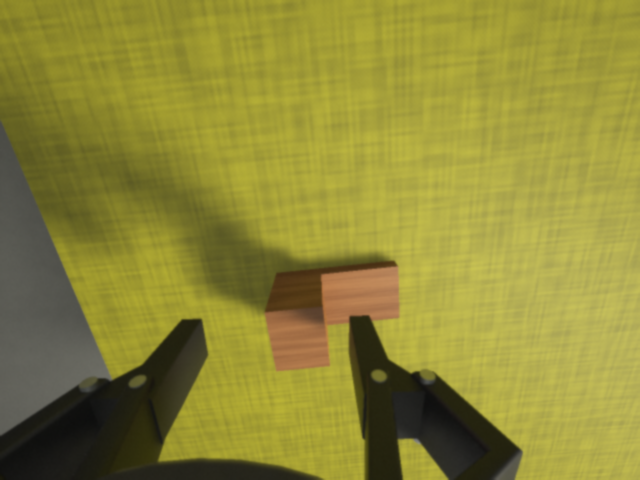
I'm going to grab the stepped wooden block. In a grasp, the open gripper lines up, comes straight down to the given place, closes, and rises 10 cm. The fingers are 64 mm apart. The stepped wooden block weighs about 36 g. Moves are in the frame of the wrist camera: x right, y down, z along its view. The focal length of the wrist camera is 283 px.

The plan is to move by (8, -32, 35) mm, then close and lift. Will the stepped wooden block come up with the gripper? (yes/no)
no

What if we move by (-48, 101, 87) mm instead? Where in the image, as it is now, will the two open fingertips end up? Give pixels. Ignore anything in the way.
(188, 432) and (273, 430)

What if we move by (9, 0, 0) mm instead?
(226, 337) and (369, 334)
